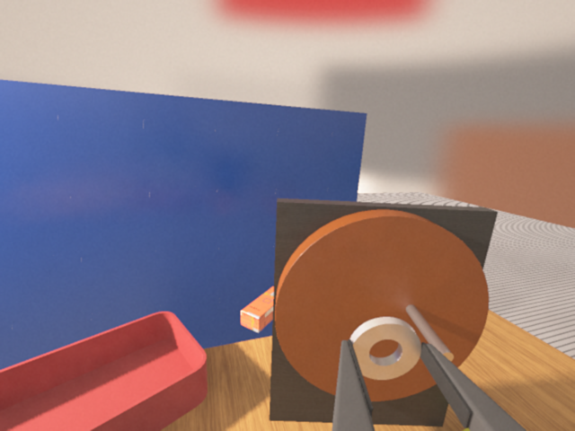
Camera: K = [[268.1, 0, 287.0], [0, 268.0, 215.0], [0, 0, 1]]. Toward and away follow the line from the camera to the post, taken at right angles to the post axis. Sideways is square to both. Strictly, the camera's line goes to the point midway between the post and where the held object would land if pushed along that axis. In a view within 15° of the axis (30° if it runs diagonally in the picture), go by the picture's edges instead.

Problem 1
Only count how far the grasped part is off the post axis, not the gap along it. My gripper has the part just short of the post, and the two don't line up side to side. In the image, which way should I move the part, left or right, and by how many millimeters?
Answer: Right, 22 mm
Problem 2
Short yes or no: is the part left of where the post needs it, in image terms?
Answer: Yes
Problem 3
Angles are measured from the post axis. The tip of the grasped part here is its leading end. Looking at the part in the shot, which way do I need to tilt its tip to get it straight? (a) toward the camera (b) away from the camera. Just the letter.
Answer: b
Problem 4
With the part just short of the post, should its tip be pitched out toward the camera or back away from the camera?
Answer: Back away from the camera
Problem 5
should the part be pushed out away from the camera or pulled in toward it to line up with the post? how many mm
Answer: pushed out away from the camera, 27 mm
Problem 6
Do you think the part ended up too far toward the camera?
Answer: Yes
